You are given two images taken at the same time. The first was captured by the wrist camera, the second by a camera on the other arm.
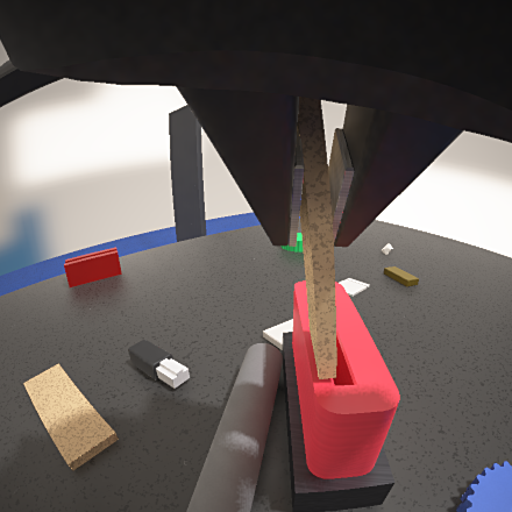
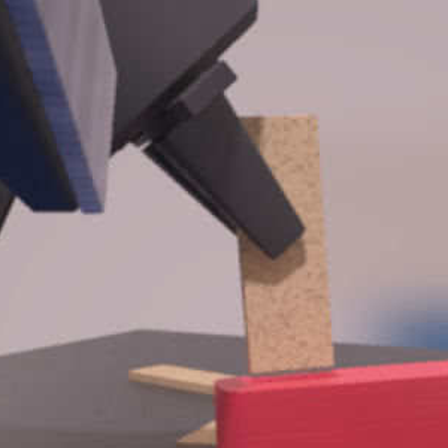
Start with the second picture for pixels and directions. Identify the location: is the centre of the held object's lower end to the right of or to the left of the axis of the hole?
Left
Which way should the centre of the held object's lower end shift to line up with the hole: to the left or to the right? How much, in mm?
Right, 1.3 mm
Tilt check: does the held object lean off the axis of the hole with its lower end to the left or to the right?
Right
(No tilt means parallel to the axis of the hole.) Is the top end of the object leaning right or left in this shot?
Left.
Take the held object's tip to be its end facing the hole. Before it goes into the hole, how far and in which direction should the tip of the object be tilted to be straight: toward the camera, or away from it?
6.3° away from the camera
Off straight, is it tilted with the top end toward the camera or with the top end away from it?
Top away
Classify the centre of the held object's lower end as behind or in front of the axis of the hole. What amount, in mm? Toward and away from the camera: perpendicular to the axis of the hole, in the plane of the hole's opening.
Behind, 4.9 mm
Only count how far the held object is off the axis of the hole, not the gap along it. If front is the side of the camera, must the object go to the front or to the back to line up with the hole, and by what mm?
To the front, 4.9 mm.
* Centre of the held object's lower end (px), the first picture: [321, 350]
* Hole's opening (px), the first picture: [335, 354]
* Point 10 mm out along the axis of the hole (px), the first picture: [339, 329]
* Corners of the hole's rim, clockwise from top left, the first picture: [320, 332], [336, 331], [354, 383], [335, 384]
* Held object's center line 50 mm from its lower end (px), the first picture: [311, 193]
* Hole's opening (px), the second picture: [295, 377]
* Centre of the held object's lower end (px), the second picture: [291, 369]
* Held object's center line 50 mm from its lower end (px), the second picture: [279, 217]
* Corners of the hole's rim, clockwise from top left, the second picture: [249, 379], [334, 373], [340, 376], [254, 382]
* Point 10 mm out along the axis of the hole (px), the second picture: [294, 347]
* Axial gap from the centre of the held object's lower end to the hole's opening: 1.9 mm
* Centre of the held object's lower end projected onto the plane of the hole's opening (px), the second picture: [291, 375]
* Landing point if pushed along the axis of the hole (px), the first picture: [320, 355]
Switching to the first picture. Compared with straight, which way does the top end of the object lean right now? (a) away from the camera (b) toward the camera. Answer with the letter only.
b
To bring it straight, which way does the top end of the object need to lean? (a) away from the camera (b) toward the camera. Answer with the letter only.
a
